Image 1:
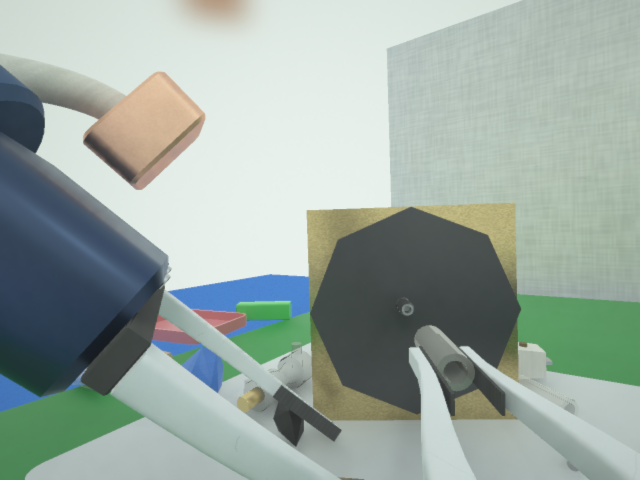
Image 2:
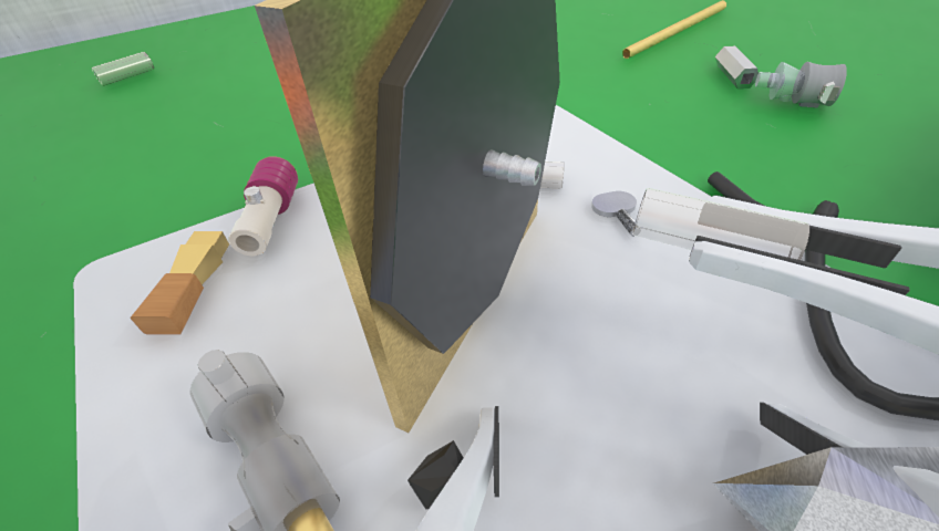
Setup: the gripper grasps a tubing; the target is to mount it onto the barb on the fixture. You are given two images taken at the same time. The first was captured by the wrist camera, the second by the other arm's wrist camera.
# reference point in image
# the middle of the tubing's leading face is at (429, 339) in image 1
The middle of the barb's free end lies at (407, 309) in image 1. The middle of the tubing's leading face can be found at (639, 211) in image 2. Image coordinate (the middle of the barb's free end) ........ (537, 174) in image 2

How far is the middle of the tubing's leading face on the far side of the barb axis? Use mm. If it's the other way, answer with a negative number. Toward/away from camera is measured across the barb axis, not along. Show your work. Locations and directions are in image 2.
Image 2: leading end at (639, 211), barb at (537, 174)
Image 1: leading end at (429, 339), barb at (407, 309)
Let g be the gap along the axis, d the offset away from image 2's camera, and s the offset downward in image 2
s ≈ 3.7 mm
In image 2 it looks 28.5 mm out along the axis: 0.97 g + 0.25 d = 28.5
In image 1 it looks 15.6 mm out along the axis: 0.28 g + 0.93 d + 0.23 s = 15.6
Solving: g = 27.4 mm, d = 7.6 mm
So: 7.6
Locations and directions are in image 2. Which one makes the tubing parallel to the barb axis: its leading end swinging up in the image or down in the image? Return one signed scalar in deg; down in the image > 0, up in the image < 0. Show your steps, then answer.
Leading end at (639, 211)
30 mm back along its center line: (765, 241)
If it were straight, that would be at (765, 240)
The difference has a component of 0.7 px down in the image
At about 4.2 px/mm, that's 0.7 / 4.2 = 0.2 mm
Its back end leans asin(0.2 / 30) = 0° that way
So: 0
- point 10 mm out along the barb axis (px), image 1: (411, 314)
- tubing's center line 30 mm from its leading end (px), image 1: (449, 364)
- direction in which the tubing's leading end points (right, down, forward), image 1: [0.06, -0.03, 1.00]
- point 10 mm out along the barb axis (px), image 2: (573, 182)
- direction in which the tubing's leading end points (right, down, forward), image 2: [-0.90, -0.28, 0.34]
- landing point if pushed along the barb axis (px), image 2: (540, 188)
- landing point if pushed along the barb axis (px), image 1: (415, 323)
